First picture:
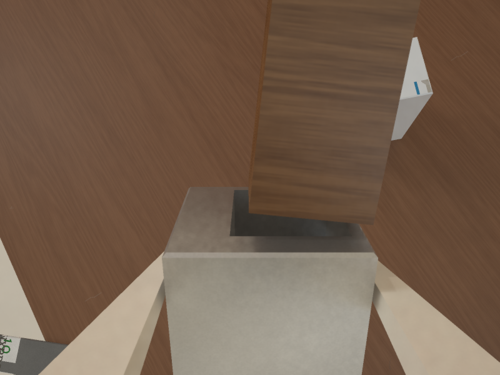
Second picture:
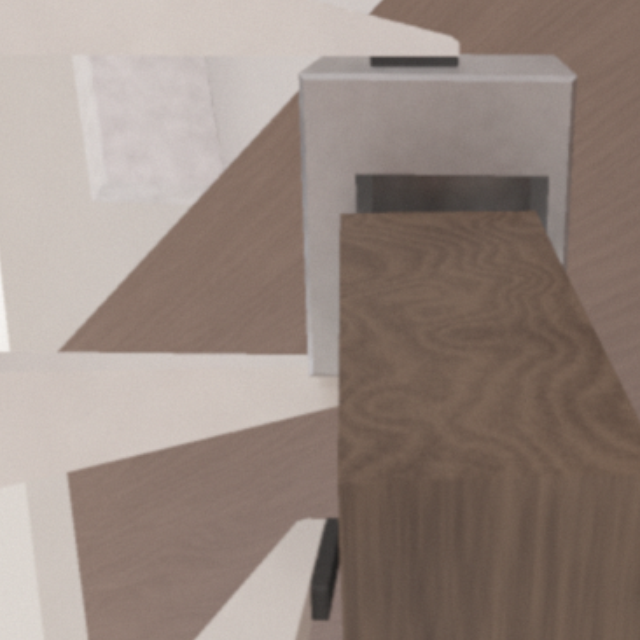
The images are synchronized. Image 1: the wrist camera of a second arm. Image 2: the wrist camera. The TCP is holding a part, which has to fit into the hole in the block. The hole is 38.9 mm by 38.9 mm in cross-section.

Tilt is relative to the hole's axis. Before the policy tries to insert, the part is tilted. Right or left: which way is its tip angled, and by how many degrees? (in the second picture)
Left, 5 degrees
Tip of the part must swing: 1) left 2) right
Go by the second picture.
2
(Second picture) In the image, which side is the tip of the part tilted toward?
Left
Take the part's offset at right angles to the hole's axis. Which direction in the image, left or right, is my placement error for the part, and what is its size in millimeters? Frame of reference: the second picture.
Left, 3 mm
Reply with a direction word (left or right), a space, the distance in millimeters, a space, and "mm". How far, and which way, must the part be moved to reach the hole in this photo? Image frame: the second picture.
right 3 mm
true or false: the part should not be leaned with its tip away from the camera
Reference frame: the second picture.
false
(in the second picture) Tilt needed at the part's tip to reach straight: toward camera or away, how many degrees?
Away, 6°
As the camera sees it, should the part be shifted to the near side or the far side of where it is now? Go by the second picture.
the near side
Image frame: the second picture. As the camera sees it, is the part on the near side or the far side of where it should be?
the far side
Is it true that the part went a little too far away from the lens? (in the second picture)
Yes
